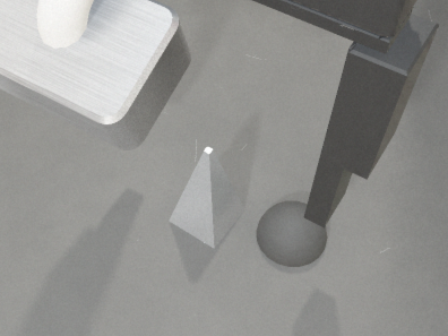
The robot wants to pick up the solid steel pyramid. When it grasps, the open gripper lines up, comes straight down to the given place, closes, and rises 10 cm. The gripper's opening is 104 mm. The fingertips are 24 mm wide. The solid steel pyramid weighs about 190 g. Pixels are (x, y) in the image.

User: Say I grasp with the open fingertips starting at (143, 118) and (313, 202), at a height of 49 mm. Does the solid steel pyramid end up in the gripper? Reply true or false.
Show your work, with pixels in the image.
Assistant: Way in: clear.
The fingers overlap it by 14 mm from their tips.
Width at the pads: 9 mm
Once gripped, the pads press on it about 15° from head-on.
Weight: about 190 g
Center of mass: (207, 198), 1 mm horizontally from the middle of where it's gripped
The pads can hold that.
Answer: true
